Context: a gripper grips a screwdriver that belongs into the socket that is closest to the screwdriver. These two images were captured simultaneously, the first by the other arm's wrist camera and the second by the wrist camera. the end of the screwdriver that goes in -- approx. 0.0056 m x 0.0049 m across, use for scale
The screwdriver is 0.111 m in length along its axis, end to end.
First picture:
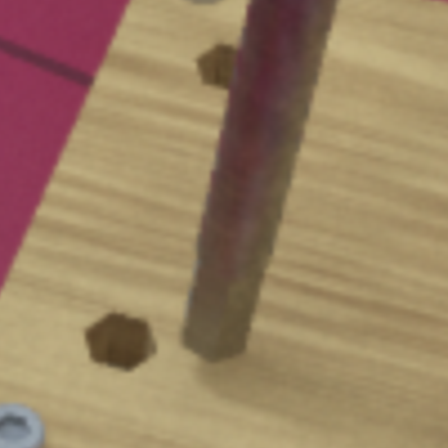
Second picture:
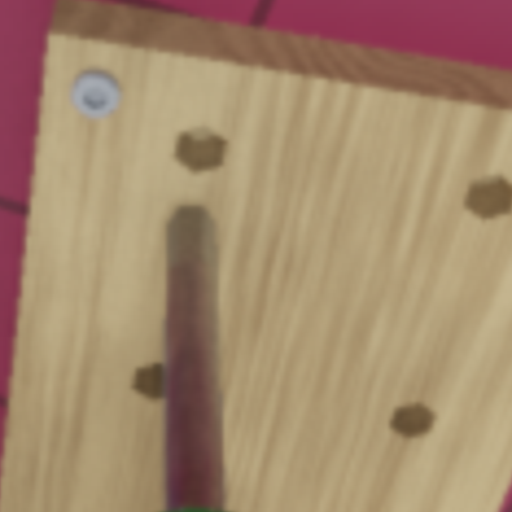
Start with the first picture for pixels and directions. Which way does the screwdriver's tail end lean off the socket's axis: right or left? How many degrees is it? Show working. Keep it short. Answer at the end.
Leading end at (212, 338)
30 mm back along its center line: (281, 51)
If it were straight, that would be at (258, 63)
The difference has a component of 21.4 px right
At about 15.22 px/mm, that's 21.4 / 15.22 = 1.4 mm
Its tail end leans asin(1.4 / 30) = 3° that way, so its leading end points left
Final answer: right, 3 deg

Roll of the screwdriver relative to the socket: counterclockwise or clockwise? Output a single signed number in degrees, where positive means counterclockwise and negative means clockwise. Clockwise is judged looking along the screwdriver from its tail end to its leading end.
-18

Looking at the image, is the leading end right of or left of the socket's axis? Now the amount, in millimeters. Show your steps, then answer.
Leading end at (212, 338), socket at (120, 341)
Gap along the axis ≈ 3.2 mm
Pushed straight in, it lands at (208, 362)
Its miss has a component of 90.3 px right
Scale that way ≈ 12.72 px/mm
Offset = 90.3 / 12.72 = 7.1 mm
Final answer: right, 7.1 mm
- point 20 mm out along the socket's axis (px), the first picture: (138, 172)
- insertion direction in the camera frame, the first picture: [-0.01, 0.60, 0.80]
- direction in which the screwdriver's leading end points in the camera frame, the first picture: [-0.07, 0.63, 0.78]
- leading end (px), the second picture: (191, 222)
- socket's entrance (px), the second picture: (200, 149)
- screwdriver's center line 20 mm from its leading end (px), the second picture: (192, 343)
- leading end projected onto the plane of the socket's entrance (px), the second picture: (192, 206)
